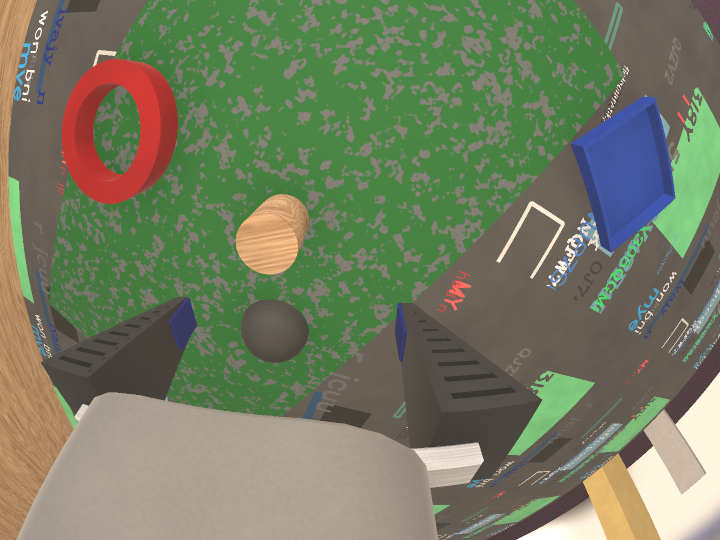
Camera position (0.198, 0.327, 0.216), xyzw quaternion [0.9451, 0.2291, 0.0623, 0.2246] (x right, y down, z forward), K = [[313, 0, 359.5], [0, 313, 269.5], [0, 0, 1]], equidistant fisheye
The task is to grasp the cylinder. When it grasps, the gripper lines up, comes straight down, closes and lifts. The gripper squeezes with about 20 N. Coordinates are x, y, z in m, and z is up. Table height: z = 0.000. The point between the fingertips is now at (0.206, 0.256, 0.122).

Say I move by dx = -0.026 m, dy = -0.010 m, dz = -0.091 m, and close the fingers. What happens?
It's held firmly, and lifts cleanly.
